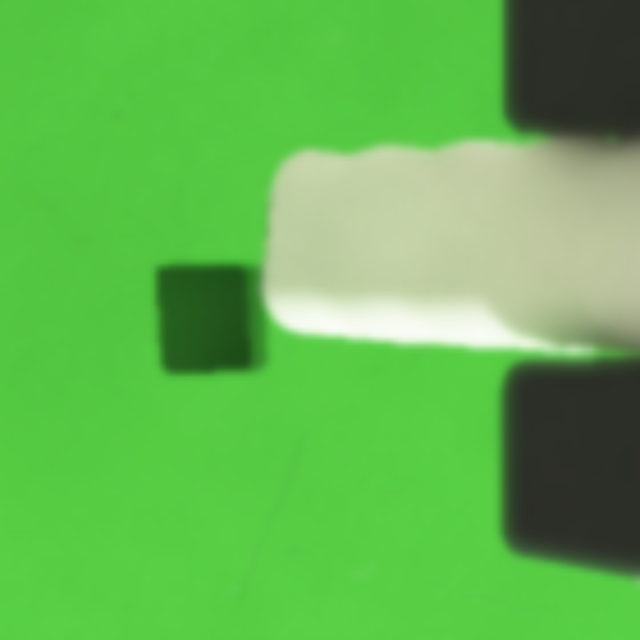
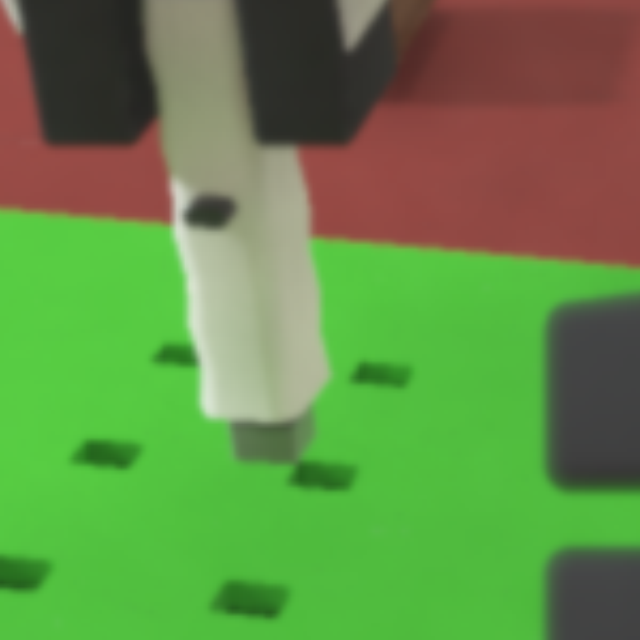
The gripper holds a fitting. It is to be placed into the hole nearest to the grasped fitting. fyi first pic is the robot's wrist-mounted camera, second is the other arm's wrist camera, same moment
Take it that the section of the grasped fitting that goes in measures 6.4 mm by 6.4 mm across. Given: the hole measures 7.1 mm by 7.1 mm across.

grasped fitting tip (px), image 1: x=313, y=247
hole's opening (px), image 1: x=212, y=316
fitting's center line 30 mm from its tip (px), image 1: x=609, y=248
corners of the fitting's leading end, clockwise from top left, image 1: x=267, y=184, x=368, y=196, x=358, y=308, x=257, y=298
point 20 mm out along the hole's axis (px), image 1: x=332, y=291
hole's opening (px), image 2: x=251, y=598
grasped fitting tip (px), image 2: x=275, y=448
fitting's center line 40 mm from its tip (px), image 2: x=215, y=31
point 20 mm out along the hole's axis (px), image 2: x=247, y=407
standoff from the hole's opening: 1.6 cm
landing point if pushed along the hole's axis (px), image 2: x=277, y=604
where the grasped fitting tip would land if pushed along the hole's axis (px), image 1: x=216, y=271

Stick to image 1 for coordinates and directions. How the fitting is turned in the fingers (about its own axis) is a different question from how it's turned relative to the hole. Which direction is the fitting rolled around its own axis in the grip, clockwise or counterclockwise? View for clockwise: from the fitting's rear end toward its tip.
clockwise

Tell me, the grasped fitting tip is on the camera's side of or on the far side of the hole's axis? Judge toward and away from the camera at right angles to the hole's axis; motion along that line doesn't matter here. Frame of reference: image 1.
far side

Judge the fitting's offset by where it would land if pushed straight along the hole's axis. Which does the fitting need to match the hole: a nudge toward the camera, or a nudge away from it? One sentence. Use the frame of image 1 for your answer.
It needs a nudge toward the camera.

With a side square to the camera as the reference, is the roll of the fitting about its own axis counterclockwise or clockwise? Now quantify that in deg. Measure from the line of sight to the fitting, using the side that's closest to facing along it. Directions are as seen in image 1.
clockwise, 5.6°

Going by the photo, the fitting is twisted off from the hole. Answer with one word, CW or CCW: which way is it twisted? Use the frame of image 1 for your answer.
CW

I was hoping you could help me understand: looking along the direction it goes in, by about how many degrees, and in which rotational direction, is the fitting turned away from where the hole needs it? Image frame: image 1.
6.8° clockwise

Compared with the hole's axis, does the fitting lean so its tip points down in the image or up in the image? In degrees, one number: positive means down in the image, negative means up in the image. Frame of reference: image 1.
-6.4

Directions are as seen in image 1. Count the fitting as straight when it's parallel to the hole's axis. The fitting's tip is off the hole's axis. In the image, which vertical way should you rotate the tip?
Down

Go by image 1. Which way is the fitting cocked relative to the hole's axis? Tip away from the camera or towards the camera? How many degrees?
towards, 4.6°

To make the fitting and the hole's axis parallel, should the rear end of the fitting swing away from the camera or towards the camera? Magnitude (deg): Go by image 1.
towards, 4.6°

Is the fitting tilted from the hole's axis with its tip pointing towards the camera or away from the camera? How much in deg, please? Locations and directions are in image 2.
away, 4.1°

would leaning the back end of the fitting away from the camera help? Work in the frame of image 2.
yes
